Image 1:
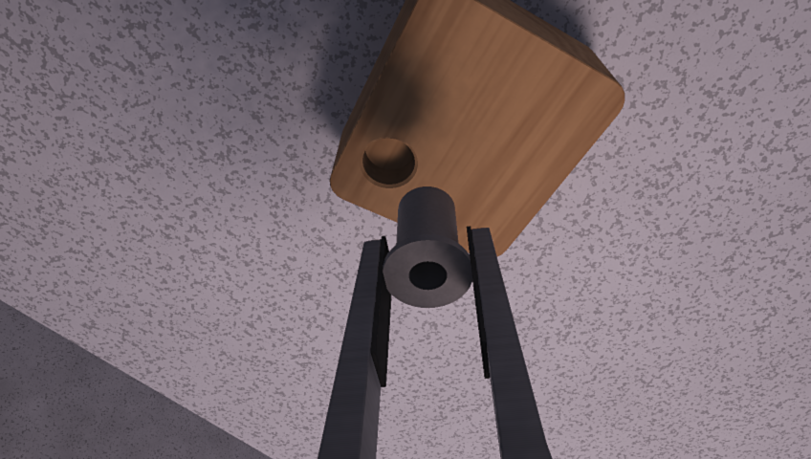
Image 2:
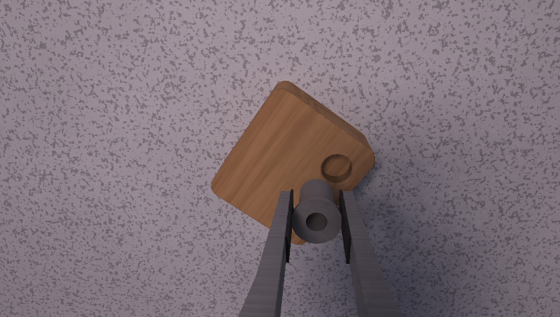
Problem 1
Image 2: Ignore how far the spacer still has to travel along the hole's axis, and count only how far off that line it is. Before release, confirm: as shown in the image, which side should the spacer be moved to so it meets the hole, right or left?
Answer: Right
